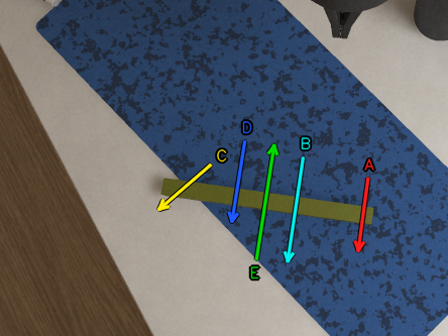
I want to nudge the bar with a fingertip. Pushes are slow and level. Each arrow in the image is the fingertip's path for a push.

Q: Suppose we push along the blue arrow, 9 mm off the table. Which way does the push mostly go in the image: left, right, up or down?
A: down

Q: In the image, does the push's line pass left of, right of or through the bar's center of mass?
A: Left of it

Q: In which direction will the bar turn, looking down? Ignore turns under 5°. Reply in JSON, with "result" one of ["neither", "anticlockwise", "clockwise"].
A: {"result": "anticlockwise"}
